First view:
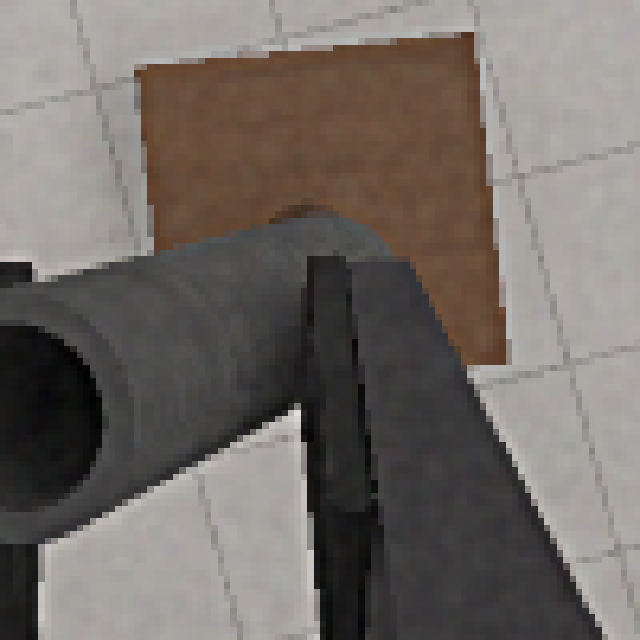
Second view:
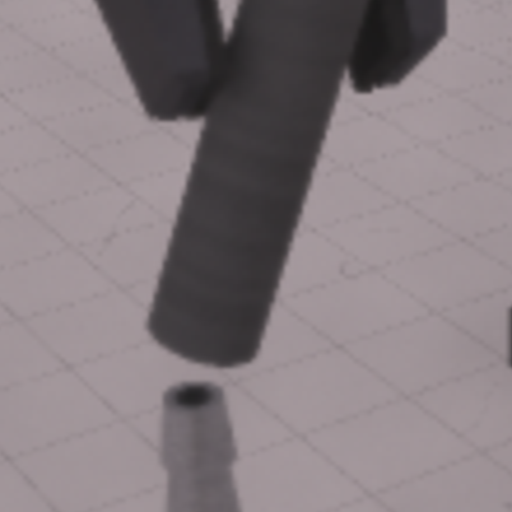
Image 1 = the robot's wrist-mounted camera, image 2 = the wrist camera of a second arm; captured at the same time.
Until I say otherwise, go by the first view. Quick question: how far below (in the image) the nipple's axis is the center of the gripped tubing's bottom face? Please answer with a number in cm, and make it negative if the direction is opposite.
-0.07
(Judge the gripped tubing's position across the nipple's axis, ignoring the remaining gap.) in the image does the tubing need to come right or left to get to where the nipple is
right
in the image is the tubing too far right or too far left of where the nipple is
too far left
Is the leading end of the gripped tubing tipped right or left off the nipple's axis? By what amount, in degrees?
Right, 18.8°
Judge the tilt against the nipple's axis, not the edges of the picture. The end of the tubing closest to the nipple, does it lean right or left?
It leans right.
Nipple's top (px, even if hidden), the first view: (334, 293)
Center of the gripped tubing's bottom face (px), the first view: (326, 296)
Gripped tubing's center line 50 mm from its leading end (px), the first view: (56, 401)
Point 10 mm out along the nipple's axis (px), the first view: (346, 312)
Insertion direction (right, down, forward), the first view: [0.02, 0.01, 1.00]
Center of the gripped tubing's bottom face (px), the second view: (201, 339)
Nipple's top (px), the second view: (193, 396)
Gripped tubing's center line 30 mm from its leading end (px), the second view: (286, 56)
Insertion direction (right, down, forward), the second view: [0.00, 0.88, 0.47]
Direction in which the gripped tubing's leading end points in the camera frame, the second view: [-0.31, 0.88, 0.37]
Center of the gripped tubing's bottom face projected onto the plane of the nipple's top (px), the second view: (206, 397)
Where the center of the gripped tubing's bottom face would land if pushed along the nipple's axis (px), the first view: (319, 284)
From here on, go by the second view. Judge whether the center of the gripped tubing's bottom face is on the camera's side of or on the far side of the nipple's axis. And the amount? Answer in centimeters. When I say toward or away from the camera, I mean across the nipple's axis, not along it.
Camera's side, 0.04 cm
